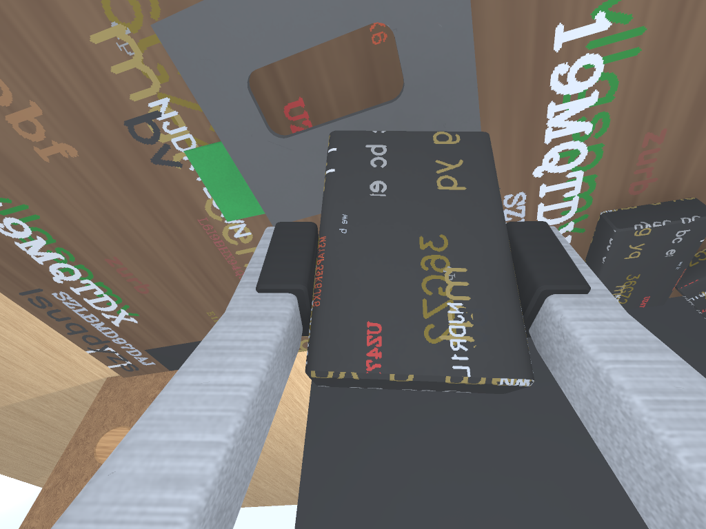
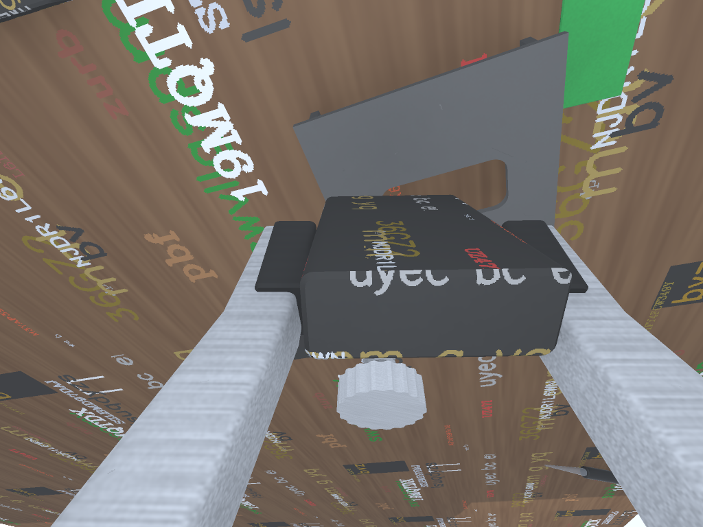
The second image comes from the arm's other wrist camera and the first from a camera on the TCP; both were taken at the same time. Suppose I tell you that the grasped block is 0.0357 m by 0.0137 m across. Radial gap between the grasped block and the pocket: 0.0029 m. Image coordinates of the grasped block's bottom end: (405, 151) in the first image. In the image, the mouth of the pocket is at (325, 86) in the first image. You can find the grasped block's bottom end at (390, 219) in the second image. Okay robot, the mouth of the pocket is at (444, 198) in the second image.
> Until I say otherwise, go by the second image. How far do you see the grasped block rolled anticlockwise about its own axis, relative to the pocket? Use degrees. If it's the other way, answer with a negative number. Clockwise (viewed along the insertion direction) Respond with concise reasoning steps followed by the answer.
Across its leading end, its midline runs from (329, 220) to (451, 218)
Matched to the pocket, that would run from (332, 238) to (450, 200)
So it's rolled about 18° clockwise
=> -18
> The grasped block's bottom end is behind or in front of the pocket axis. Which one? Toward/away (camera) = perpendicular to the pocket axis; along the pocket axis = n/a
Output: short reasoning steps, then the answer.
The second image: leading end at (390, 219), pocket at (444, 198)
The first image: leading end at (405, 151), pocket at (325, 86)
Let g be the gap along the axis, d the offset away from the second image's camera, and s the offset to the right in the second image
s ≈ -17.1 mm
In the second image it looks 0.3 mm out along the axis: 0.56 g + 0.82 d + 0.1 s = 0.3
In the first image it looks 7.4 mm out along the axis: 0.28 g - 0.77 d + 0.57 s = 7.4
Solving: g = 23.6 mm, d = -13.7 mm
=> In front
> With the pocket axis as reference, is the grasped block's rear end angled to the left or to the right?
Right
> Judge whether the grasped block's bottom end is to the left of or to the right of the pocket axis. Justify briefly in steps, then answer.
Leading end at (390, 219), pocket at (444, 198)
Gap along the axis ≈ 23.5 mm
Pushed straight in, it lands at (386, 178)
Its miss has a component of 52.3 px to the left
Scale that way ≈ 3.06 px/mm
Offset = 52.3 / 3.06 = 17.1 mm
=> Left
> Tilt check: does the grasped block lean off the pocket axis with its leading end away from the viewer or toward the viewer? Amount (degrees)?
Away, 19°
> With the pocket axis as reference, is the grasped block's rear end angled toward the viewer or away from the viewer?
Toward
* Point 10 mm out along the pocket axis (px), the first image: (322, 98)
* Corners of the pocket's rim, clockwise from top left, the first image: (240, 75), (390, 16), (407, 97), (274, 142)
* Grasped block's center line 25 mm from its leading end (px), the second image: (403, 249)
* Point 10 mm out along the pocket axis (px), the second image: (449, 215)
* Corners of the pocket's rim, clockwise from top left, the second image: (378, 191), (507, 155), (508, 206), (392, 234)
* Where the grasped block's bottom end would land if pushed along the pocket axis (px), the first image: (398, 115)
